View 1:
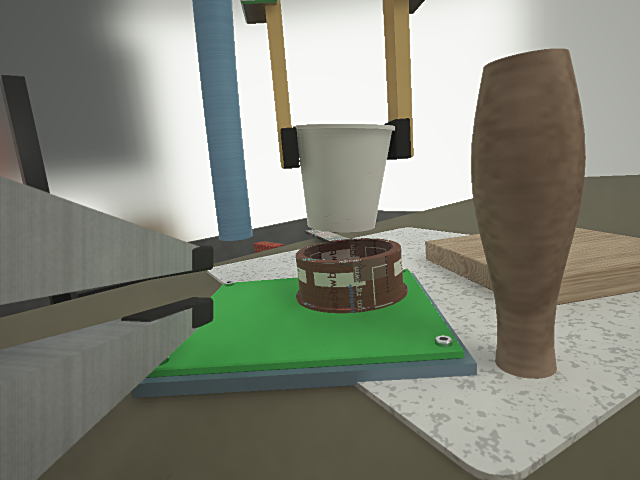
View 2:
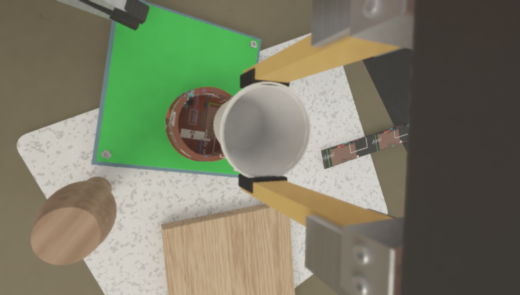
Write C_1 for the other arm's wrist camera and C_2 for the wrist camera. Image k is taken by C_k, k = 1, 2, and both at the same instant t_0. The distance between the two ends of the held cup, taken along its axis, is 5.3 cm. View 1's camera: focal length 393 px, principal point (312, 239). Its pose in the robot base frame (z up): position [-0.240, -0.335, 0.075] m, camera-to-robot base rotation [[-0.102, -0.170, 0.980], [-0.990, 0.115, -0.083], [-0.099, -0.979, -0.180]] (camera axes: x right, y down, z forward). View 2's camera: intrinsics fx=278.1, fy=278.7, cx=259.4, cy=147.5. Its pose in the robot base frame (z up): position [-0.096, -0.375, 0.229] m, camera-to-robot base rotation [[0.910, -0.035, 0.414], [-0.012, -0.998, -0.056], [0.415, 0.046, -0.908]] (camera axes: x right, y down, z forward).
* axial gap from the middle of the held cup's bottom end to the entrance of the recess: 9 mm

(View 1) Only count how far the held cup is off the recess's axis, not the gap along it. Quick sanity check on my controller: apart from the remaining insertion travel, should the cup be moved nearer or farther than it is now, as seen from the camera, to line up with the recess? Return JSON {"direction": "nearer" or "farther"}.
{"direction": "nearer"}
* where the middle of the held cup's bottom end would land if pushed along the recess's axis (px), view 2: (234, 125)
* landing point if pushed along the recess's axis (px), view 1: (342, 242)
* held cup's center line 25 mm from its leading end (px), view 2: (251, 128)
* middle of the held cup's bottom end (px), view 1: (341, 225)
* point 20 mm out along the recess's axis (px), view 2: (218, 123)
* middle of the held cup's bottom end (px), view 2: (239, 125)
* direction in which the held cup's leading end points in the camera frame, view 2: [-0.37, -0.15, 0.92]
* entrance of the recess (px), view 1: (347, 248)
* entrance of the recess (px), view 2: (210, 124)

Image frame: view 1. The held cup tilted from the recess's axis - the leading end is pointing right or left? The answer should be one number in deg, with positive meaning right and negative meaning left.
-6
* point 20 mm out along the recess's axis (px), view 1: (344, 210)

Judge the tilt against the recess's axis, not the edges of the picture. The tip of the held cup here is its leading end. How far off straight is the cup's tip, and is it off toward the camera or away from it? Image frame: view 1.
2°, away from the camera

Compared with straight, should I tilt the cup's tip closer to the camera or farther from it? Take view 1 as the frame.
Closer to the camera.
